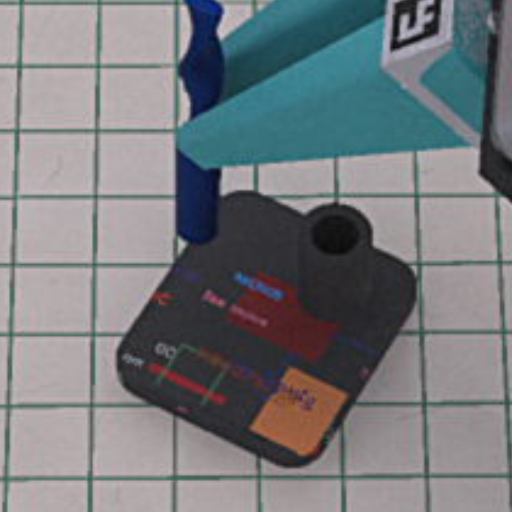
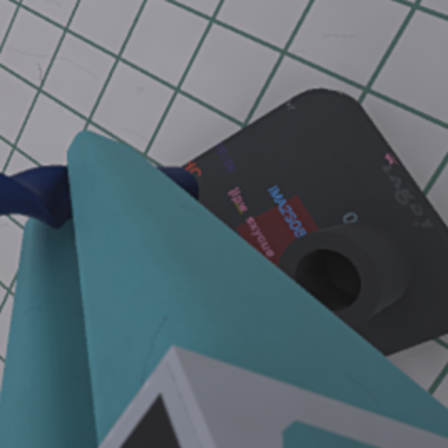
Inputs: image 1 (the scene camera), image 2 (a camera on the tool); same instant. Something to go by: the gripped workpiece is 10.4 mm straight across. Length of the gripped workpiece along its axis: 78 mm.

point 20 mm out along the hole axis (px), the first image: [337, 185]
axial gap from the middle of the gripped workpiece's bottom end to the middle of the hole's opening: 2.9 mm
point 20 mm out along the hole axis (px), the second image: [290, 296]
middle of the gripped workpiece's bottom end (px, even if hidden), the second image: [177, 190]
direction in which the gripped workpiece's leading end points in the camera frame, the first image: [-0.05, 0.46, 0.89]
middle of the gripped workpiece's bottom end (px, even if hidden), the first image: [197, 229]
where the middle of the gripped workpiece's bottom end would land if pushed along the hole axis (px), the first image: [197, 236]
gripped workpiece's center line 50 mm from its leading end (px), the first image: [200, 89]
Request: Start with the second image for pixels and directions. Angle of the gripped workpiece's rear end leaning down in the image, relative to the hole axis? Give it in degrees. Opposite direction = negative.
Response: -1
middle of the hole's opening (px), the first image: [335, 234]
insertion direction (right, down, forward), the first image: [-0.02, 0.42, 0.91]
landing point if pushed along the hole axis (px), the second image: [183, 190]
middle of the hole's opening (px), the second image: [327, 279]
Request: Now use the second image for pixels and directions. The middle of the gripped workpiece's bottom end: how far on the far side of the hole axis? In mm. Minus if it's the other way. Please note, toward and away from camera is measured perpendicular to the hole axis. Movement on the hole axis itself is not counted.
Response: 22.5
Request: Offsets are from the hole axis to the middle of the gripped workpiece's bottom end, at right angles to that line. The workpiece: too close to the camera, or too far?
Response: Too far
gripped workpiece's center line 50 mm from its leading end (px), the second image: [49, 197]
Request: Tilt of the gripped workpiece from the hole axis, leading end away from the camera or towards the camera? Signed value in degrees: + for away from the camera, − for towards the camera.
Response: 4
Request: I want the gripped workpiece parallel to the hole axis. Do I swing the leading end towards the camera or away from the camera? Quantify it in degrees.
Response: towards, 4°
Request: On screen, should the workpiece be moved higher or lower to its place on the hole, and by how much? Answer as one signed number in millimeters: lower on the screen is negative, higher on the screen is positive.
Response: -23.1 mm
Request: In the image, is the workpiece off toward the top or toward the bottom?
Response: Top
